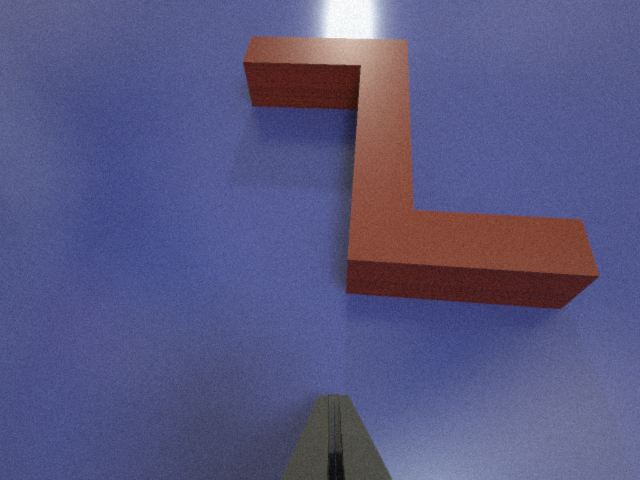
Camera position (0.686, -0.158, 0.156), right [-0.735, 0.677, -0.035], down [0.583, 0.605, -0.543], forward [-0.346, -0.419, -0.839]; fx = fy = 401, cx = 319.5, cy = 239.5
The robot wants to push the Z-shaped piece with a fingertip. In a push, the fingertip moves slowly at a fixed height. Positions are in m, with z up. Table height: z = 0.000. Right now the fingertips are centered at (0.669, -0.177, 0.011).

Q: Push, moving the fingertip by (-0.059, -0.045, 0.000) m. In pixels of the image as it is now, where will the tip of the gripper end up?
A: (361, 230)

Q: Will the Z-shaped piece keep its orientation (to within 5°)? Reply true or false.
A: true

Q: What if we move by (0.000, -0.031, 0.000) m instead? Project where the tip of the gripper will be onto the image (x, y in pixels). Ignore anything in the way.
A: (275, 344)

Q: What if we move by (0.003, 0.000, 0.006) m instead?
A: (327, 413)

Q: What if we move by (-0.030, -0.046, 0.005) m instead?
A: (309, 265)

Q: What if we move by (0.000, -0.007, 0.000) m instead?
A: (319, 394)
